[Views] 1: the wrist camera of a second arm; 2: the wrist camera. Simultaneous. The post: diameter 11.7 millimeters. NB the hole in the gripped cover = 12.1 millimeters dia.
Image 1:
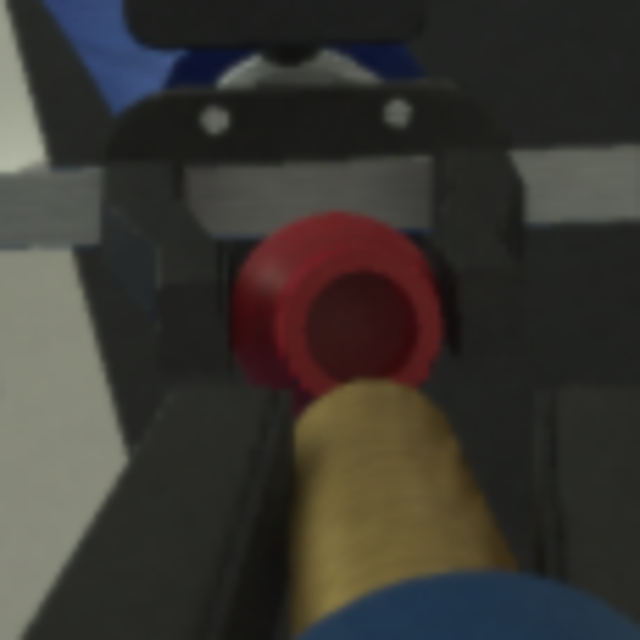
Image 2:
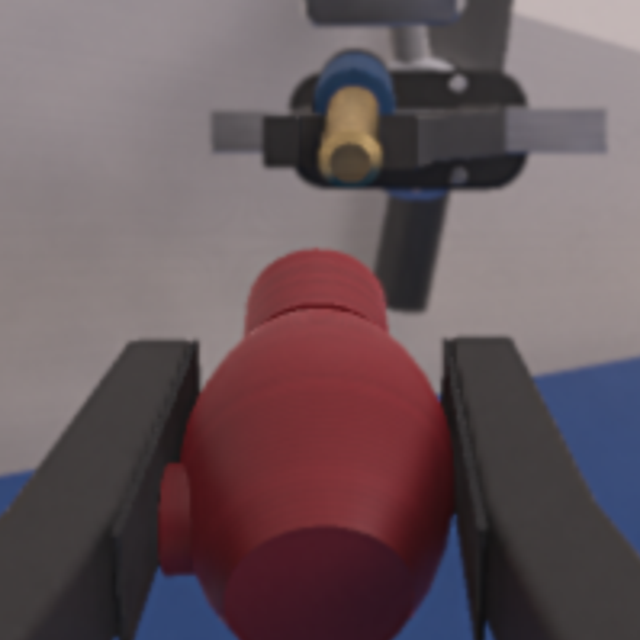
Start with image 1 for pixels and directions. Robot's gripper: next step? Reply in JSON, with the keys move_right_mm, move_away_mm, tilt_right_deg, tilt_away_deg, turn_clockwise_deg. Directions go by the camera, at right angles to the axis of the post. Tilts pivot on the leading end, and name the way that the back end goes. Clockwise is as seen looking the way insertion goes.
{"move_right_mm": -2.4, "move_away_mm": -3.6, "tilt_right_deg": 5, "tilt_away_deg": -7, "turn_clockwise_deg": 0}
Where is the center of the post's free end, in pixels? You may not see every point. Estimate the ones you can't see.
[369, 460]
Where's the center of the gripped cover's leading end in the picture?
[362, 328]
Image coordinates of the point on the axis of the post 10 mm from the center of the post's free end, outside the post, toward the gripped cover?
[360, 423]
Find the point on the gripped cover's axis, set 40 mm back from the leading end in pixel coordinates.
[327, 315]
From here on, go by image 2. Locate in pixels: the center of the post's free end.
[350, 162]
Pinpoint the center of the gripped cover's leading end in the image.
[316, 308]
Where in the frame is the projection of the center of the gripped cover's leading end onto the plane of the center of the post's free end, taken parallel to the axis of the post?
[333, 177]
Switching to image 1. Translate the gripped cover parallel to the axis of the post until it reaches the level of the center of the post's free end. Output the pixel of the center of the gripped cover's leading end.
[418, 498]
